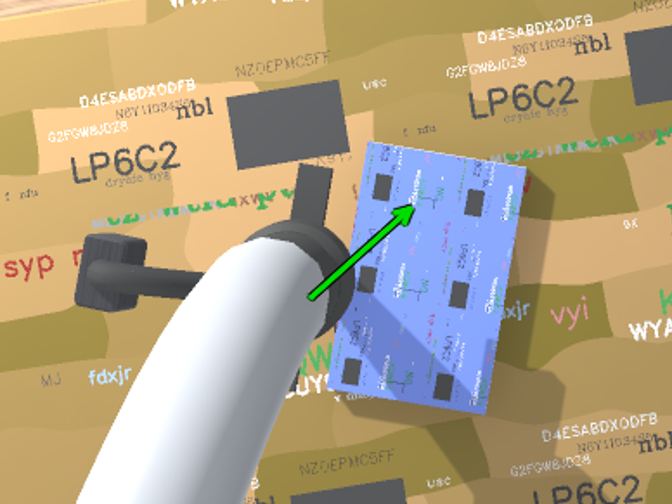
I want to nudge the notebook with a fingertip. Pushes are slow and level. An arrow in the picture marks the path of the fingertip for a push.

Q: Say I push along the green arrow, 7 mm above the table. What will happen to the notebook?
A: It slides, and turns clockwise by about 20° (seen from above).
